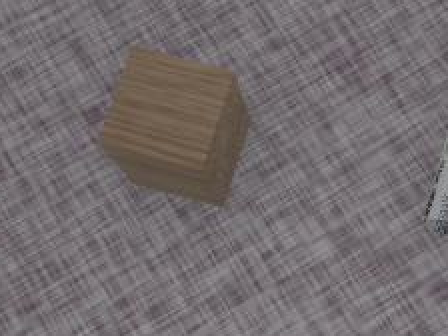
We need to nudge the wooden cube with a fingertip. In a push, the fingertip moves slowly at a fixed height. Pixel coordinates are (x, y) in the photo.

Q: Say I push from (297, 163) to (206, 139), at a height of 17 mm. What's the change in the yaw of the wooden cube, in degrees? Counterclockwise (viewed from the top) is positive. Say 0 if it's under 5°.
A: 0

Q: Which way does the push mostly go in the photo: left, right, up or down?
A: left
